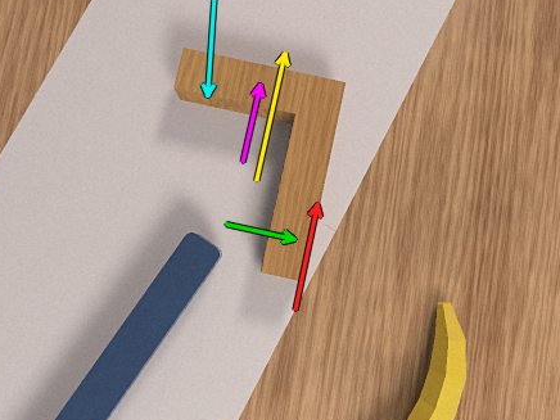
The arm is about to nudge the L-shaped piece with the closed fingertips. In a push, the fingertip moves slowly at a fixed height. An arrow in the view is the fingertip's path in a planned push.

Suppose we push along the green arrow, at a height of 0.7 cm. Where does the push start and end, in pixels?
From [227, 224] to [294, 239]

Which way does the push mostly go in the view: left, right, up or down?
right

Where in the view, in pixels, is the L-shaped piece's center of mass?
[278, 143]

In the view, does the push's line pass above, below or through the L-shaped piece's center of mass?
Below it

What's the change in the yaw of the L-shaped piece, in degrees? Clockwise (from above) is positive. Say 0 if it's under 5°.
-17
